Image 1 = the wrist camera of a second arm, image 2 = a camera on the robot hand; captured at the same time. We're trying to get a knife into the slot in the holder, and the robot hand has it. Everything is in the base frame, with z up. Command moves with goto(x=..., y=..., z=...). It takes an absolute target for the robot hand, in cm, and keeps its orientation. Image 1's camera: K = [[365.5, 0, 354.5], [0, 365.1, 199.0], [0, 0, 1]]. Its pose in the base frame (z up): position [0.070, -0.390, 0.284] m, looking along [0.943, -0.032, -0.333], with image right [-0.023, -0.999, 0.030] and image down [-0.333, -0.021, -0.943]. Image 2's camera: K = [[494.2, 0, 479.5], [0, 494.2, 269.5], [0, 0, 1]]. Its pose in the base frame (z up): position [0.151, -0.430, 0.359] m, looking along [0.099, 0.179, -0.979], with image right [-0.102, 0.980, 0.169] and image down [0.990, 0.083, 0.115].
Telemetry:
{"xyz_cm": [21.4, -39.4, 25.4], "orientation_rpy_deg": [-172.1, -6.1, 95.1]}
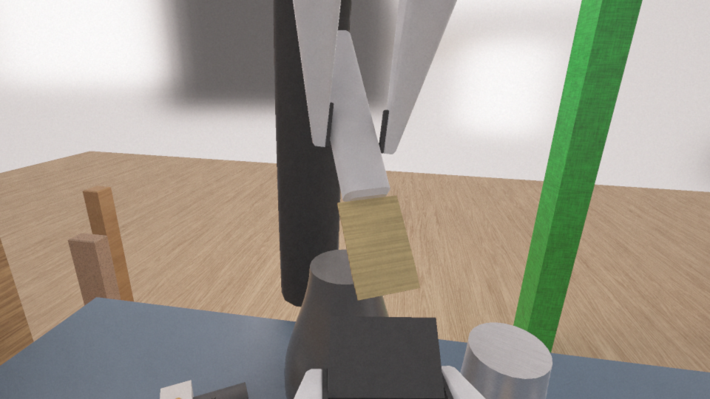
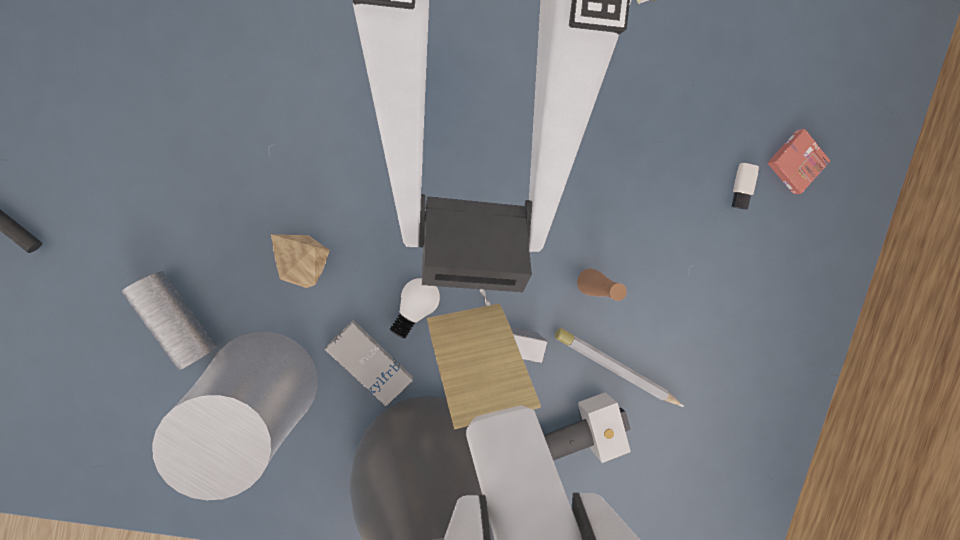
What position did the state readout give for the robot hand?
[21.4, -39.4, 25.4]

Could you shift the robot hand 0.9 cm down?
goto(x=21.4, y=-39.4, z=24.5)

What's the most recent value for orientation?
[-172.1, -6.1, 95.1]
